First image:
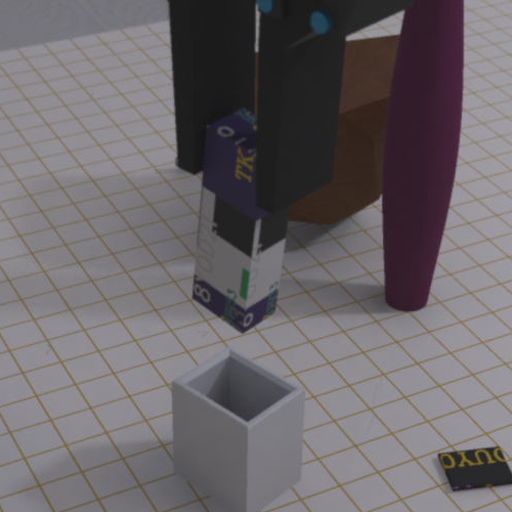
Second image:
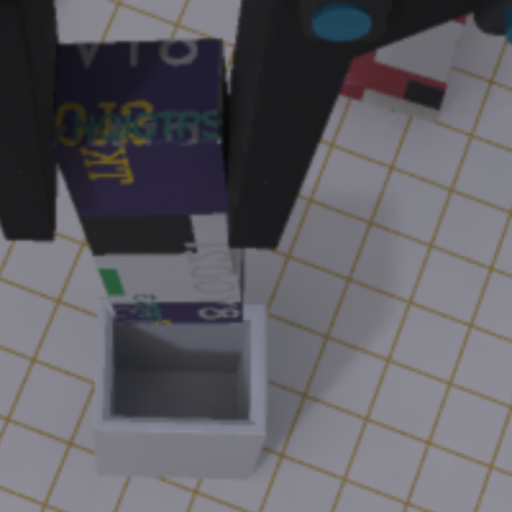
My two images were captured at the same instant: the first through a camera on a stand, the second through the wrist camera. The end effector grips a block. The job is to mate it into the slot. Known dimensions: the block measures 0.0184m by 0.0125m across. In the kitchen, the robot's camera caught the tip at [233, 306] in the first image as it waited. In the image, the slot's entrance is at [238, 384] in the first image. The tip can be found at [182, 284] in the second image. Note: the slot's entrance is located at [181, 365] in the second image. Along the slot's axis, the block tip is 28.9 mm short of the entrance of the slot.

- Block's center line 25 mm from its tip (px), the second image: [164, 211]
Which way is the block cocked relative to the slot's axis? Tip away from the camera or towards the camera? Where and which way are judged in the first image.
Away
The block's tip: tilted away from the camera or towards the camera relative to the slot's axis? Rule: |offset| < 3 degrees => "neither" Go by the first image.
Away
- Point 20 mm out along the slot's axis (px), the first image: [238, 326]
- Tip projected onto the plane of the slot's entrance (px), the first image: [232, 392]
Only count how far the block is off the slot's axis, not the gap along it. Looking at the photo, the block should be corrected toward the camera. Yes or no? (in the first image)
No
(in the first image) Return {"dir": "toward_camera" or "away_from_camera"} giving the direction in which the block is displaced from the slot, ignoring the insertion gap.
{"dir": "toward_camera"}
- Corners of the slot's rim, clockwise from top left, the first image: [185, 380], [229, 352], [291, 388], [247, 418]
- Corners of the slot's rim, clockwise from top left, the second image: [112, 313], [251, 317], [250, 418], [109, 414]
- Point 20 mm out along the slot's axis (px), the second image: [186, 326]
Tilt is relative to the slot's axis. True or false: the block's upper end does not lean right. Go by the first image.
false
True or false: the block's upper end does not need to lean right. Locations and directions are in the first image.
true
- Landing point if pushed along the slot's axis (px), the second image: [175, 346]
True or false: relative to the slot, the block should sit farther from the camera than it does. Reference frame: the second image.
False
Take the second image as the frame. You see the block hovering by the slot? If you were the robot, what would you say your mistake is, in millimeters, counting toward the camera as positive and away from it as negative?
-3 mm
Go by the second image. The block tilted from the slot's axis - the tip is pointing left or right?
Right
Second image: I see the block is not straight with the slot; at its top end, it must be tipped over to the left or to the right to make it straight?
It must be tipped to the right.
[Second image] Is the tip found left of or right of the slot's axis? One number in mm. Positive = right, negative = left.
-1
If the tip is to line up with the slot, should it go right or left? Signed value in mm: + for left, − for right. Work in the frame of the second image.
-1
